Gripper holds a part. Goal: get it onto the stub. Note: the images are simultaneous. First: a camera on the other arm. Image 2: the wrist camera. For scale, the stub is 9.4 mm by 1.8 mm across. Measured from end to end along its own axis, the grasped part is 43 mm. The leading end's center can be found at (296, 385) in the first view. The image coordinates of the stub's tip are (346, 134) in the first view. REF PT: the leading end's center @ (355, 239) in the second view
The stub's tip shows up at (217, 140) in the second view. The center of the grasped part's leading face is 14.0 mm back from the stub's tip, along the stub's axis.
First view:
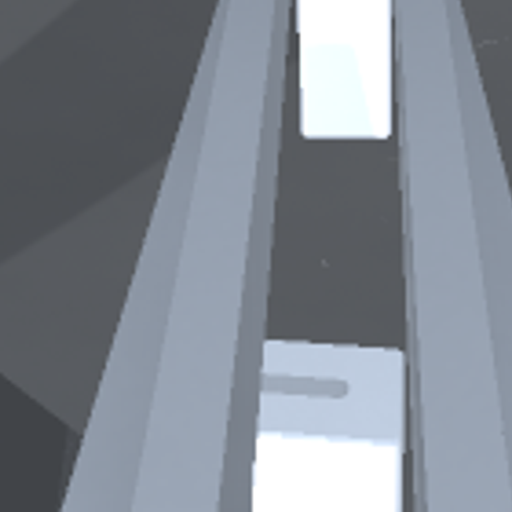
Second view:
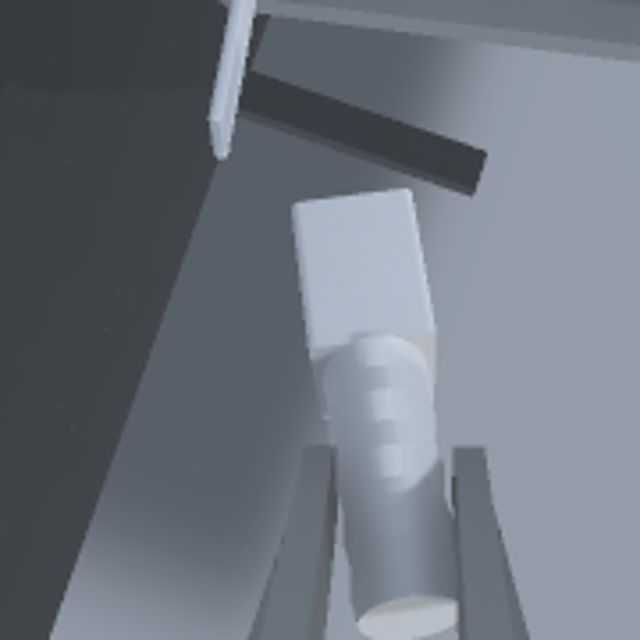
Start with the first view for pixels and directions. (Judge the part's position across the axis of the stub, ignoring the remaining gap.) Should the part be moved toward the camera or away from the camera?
away from the camera

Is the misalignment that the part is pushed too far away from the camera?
No

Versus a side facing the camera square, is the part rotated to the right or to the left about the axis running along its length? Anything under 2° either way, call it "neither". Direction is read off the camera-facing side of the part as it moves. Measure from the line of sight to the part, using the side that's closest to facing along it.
left

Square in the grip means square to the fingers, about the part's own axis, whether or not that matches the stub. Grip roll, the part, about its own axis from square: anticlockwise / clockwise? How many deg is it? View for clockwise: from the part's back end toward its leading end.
0°

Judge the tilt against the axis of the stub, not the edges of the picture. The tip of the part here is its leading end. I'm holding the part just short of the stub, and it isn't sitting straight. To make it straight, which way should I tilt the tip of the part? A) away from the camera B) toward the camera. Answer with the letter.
B

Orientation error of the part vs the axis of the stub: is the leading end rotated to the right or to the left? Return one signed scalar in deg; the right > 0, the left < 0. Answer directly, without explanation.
2

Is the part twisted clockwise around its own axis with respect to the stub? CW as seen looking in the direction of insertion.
no

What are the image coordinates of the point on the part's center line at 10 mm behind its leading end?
(296, 479)

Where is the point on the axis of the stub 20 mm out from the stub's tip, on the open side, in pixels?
(349, 275)

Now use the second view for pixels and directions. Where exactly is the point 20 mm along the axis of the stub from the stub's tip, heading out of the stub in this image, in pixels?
(189, 287)

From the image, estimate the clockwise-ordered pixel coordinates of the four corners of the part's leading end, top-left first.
(290, 201), (411, 185), (411, 273), (305, 287)

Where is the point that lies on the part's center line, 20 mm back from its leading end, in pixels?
(379, 403)

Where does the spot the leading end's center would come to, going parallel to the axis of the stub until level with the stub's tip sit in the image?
(368, 135)

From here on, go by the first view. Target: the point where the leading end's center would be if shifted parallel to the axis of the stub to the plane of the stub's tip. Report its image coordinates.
(292, 276)

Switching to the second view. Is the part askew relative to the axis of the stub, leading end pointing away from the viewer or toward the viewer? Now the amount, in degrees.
3° away

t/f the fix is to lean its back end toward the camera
false
